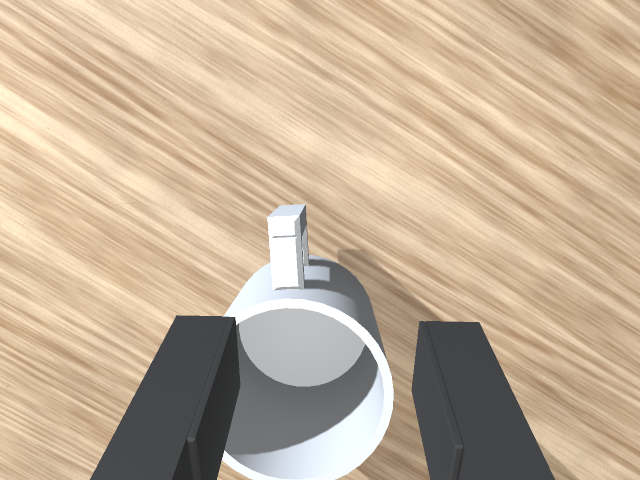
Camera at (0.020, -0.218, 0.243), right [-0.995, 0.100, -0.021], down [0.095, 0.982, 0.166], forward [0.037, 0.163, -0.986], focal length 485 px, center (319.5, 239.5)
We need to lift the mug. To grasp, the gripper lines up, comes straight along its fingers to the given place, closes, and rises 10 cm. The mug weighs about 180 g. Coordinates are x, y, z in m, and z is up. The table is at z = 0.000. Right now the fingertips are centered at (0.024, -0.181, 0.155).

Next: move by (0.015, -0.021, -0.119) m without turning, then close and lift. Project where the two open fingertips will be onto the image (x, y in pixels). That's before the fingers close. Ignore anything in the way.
(249, 200) and (328, 201)

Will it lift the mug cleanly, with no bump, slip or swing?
Yes.

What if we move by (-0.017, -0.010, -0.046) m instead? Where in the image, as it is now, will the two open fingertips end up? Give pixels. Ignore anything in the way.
(322, 249) and (443, 252)

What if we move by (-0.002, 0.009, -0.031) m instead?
(272, 335) and (404, 338)

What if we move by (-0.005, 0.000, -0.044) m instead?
(285, 289) and (406, 291)

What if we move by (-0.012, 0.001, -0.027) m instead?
(305, 309) and (443, 312)
